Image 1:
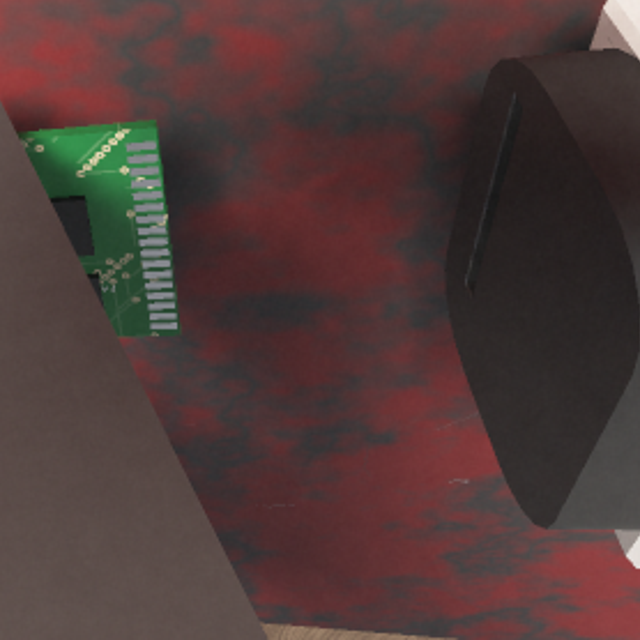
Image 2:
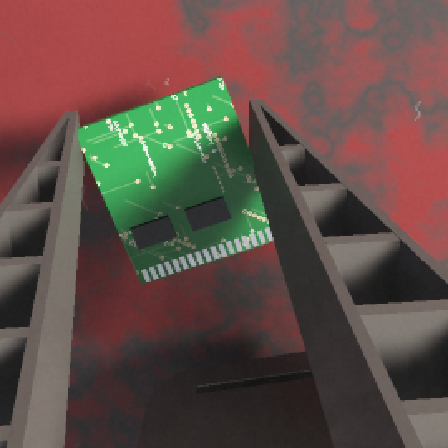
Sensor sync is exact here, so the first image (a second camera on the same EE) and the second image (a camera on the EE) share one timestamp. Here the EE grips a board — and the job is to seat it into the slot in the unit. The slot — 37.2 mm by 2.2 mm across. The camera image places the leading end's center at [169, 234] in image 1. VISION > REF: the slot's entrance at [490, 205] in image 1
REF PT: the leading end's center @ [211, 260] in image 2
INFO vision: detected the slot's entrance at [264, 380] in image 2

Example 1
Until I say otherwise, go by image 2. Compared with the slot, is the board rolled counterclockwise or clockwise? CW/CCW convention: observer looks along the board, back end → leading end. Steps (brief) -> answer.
Across its leading end, its midline runs from [141, 283] to [281, 236]
Matched to the slot, that would run from [143, 274] to [283, 245]
So it's rolled about 12° counterclockwise
Final answer: Counterclockwise
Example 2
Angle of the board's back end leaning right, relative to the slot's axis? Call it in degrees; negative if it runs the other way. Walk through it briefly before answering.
Leading end at [211, 260]
30 mm back along its center line: [168, 155]
If it were straight, that would be at [168, 154]
The difference has a component of 0.2 px left
At about 4.23 px/mm, that's 0.2 / 4.23 = 0.0 mm
Its back end leans asin(0.0 / 30) = 0° that way
Final answer: 0
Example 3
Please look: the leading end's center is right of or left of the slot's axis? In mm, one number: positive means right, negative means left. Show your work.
Leading end at [211, 260], slot at [264, 380]
Gap along the axis ≈ 37.9 mm
Pushed straight in, it lands at [260, 381]
Its miss has a component of 4.9 px left
Scale that way ≈ 3.86 px/mm
Offset = 4.9 / 3.86 = 1.3 mm
Final answer: -1.3
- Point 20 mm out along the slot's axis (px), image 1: [314, 217]
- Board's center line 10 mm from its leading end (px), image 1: [93, 239]
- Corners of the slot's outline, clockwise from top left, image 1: [514, 94], [522, 109], [471, 297], [465, 282]
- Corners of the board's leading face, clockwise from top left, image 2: [141, 281], [281, 234], [282, 238], [141, 285]
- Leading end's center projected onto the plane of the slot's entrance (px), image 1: [490, 214]
